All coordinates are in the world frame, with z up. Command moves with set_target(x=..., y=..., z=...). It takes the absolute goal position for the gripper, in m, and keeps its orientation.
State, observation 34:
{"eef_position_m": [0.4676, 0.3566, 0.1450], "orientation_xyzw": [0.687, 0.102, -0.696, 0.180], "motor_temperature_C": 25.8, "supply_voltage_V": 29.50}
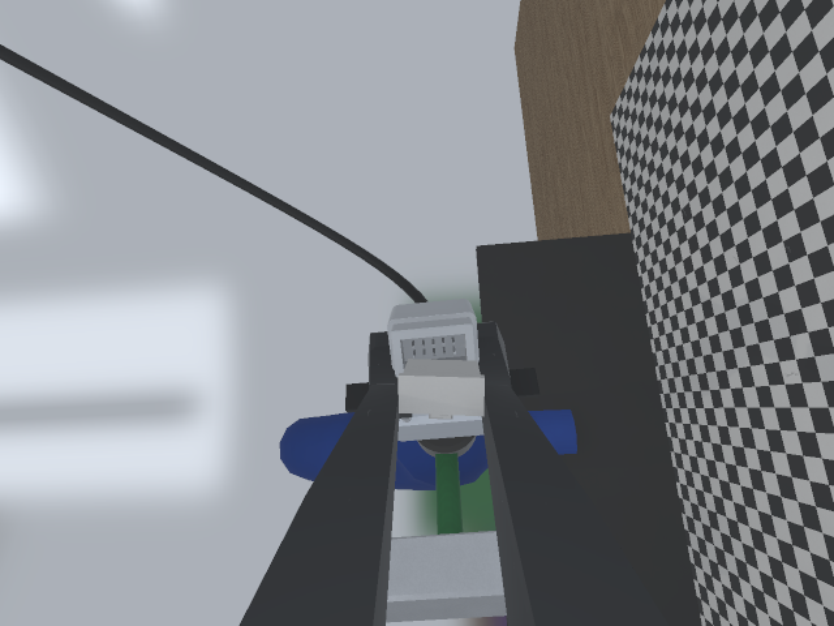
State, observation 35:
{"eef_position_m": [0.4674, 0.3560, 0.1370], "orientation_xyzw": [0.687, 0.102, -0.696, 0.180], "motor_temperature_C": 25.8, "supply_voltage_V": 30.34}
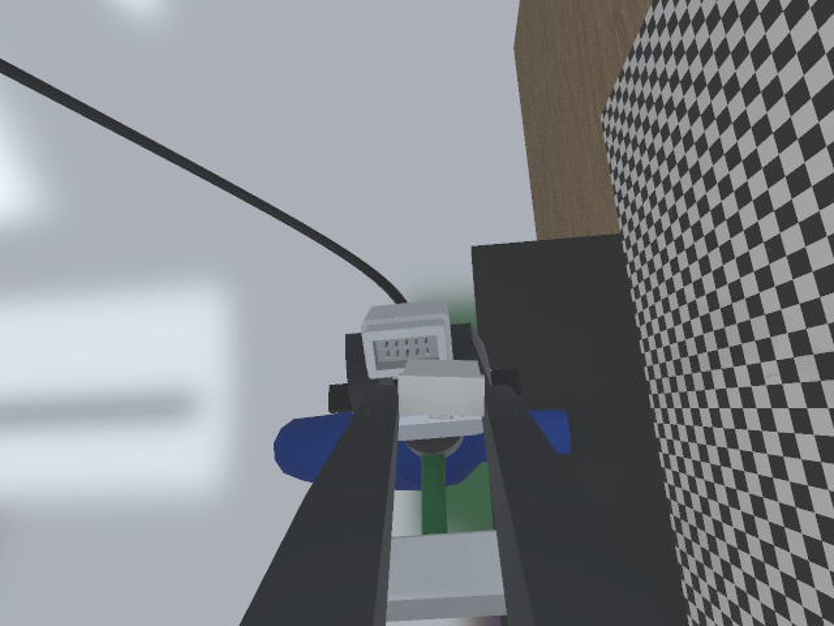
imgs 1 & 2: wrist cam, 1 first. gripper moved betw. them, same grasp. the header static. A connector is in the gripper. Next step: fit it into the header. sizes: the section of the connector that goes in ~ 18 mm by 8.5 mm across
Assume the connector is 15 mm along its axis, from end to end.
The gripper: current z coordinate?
0.1370 m
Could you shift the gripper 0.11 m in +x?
set_target(x=0.5774, y=0.3560, z=0.1370)
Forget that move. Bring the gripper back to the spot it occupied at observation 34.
set_target(x=0.4676, y=0.3566, z=0.1450)
